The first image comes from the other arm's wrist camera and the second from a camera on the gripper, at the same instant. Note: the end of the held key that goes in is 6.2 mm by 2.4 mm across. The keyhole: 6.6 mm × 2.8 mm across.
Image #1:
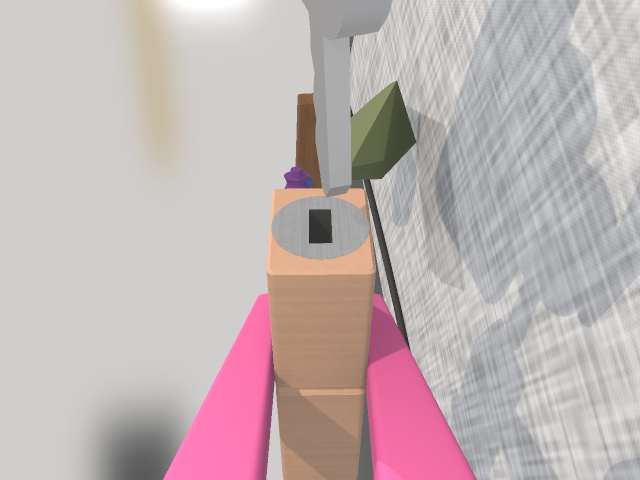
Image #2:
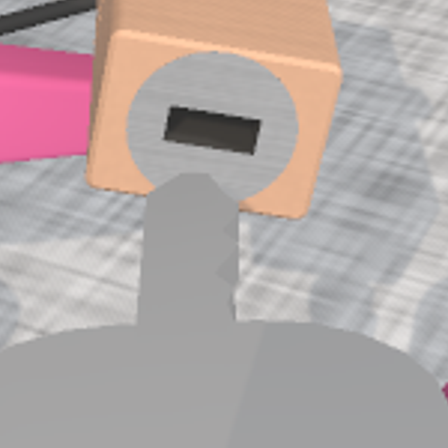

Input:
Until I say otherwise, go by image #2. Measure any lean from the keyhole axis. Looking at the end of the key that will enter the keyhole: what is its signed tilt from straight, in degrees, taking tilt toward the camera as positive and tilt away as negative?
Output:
-3°
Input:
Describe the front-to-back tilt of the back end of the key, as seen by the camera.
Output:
Leaning toward the camera
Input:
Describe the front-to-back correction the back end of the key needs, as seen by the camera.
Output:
Leaning away from the camera
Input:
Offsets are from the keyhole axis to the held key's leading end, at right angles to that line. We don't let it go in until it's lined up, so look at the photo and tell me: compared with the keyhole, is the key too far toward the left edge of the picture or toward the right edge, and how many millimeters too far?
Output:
Toward the left edge, 1.5 mm
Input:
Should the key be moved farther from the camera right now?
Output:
No
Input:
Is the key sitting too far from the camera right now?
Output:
Yes
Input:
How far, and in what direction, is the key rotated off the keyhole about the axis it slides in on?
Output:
13 degrees counterclockwise
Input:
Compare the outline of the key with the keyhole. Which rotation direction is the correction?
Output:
Clockwise
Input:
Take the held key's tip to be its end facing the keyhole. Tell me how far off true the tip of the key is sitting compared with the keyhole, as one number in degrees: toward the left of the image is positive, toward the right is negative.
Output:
-2°
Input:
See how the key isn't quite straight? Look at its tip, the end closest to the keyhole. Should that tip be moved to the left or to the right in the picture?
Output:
Left
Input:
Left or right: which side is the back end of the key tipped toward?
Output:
Left
